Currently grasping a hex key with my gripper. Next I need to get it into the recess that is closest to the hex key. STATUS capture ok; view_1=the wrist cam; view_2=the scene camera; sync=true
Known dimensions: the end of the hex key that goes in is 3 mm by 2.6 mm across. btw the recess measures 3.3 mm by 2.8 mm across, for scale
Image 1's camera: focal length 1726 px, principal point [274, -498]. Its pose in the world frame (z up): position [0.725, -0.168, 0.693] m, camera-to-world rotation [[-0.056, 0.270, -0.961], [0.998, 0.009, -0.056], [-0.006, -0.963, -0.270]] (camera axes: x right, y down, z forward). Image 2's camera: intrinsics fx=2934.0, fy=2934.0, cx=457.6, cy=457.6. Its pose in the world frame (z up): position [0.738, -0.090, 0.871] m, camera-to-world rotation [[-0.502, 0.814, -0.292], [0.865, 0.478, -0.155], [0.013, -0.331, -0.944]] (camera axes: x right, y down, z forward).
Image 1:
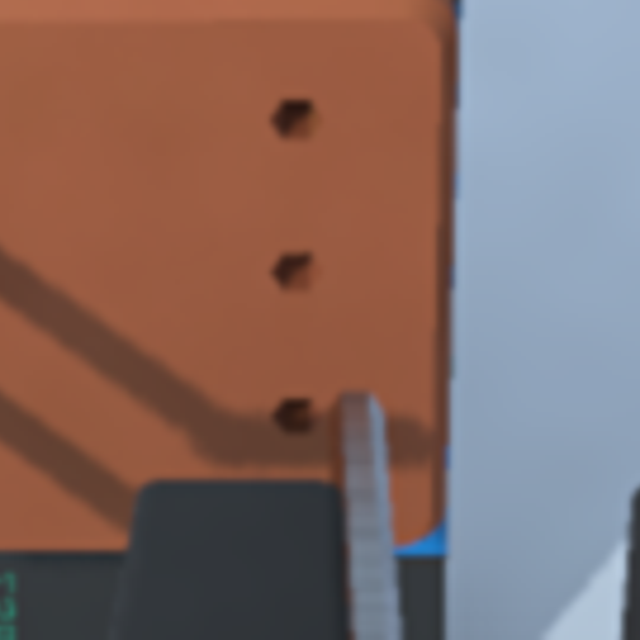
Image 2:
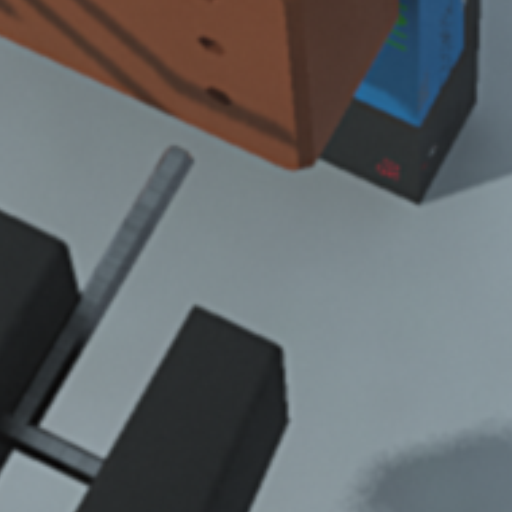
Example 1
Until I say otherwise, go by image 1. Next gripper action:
Move the hex key 3.0 mm to the left and 0.6 mm further from the camera. Then push it straight in.
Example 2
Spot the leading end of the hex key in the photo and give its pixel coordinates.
[354, 408]
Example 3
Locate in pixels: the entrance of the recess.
[296, 272]
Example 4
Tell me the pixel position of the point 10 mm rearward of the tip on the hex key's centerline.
[364, 567]
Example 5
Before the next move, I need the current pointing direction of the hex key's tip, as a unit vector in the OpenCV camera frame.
[0.00, -0.27, 0.96]
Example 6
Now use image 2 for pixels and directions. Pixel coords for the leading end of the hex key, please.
[181, 153]
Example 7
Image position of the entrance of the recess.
[212, 46]
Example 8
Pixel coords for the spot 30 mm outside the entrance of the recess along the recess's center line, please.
[57, 305]
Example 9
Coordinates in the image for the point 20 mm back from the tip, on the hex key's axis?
[77, 329]
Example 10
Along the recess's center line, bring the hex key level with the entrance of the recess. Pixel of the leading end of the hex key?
[239, 55]
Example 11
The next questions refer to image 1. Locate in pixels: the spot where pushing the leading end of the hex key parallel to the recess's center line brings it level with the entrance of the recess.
[345, 261]
